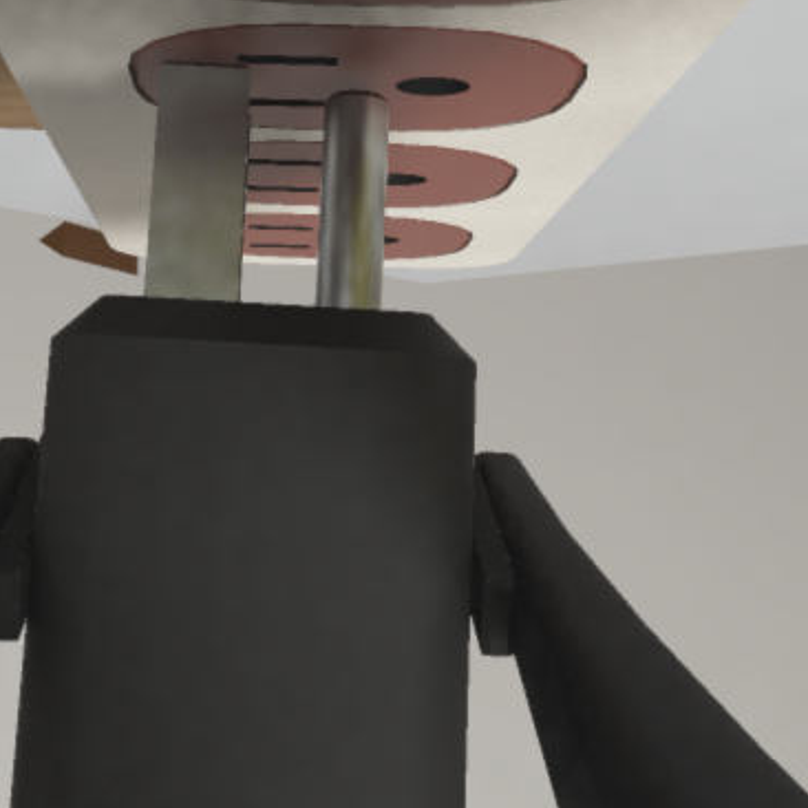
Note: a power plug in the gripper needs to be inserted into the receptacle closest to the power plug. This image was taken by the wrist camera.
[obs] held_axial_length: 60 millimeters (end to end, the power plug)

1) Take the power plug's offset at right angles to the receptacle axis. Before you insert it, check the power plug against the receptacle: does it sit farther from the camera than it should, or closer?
Closer
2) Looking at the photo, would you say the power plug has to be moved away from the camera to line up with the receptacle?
Yes
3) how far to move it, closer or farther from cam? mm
farther, 2 mm
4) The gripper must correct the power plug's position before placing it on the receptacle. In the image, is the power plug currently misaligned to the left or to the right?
To the left
